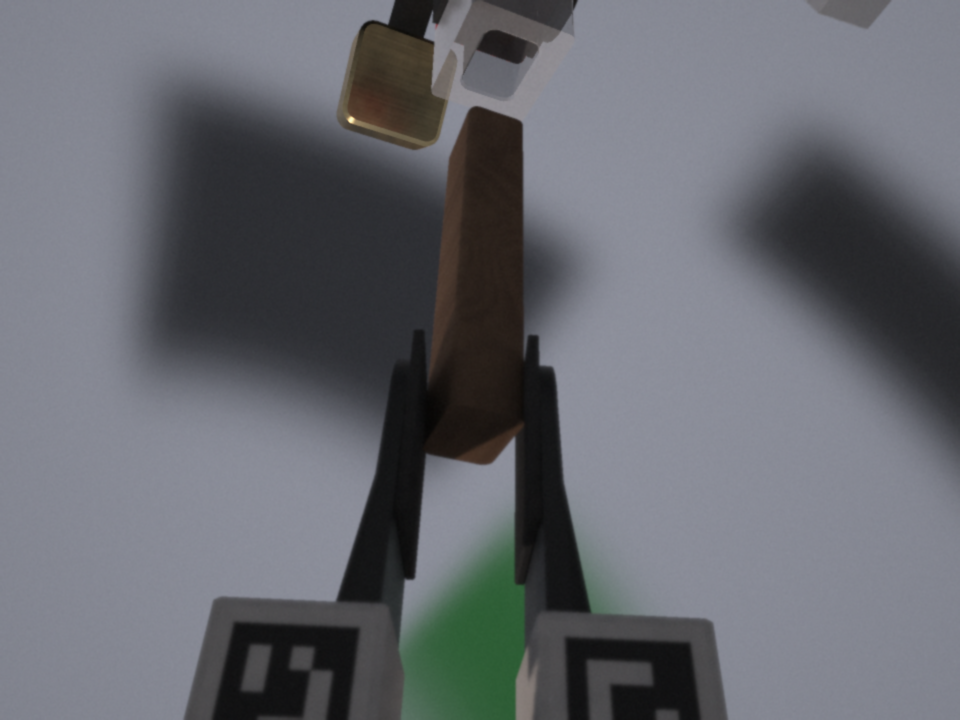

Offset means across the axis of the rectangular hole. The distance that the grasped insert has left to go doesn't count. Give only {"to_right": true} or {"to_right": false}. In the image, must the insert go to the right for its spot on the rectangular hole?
{"to_right": true}
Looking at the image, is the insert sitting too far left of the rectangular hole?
Yes
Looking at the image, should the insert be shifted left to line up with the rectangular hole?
No
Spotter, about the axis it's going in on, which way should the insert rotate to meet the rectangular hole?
Clockwise
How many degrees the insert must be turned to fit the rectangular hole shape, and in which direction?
3.1° clockwise
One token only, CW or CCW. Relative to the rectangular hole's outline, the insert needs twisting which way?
CW
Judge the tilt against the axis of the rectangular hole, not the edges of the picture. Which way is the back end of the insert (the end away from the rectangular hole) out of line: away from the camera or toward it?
Toward it
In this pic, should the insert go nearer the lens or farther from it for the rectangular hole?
Farther
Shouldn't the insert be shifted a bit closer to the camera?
No
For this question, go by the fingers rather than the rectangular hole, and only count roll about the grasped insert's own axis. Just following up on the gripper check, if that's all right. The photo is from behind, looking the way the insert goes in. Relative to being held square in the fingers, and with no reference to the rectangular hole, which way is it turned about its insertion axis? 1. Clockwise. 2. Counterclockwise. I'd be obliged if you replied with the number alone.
1
